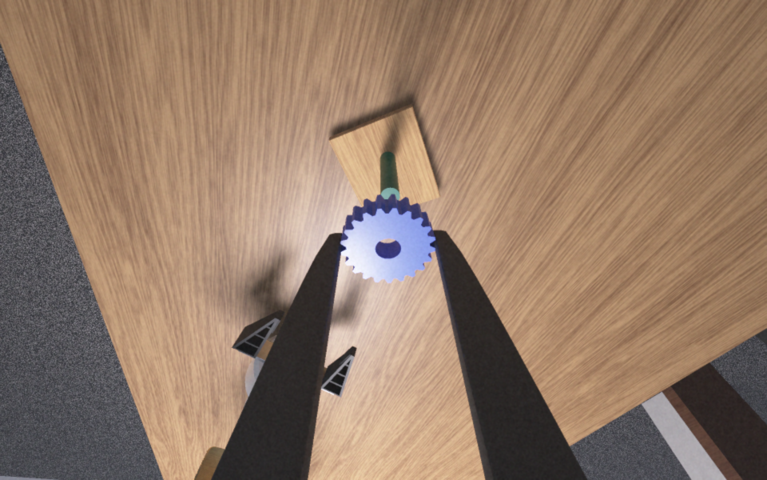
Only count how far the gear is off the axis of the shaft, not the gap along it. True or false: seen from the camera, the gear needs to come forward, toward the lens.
False
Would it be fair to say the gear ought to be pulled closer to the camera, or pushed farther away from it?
pushed
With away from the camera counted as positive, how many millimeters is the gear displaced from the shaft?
-3 mm
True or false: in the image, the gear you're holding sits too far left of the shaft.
True
